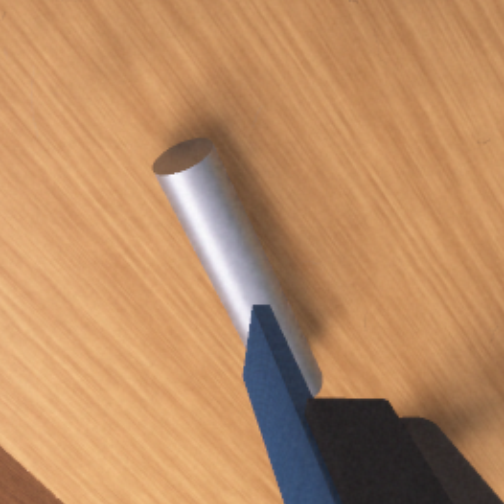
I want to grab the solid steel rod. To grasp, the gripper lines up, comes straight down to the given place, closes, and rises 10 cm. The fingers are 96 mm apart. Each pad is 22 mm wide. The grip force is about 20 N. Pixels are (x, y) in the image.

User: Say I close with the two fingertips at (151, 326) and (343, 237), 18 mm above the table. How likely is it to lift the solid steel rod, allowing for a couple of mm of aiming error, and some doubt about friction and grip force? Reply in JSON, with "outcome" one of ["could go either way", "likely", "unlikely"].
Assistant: {"outcome": "could go either way"}
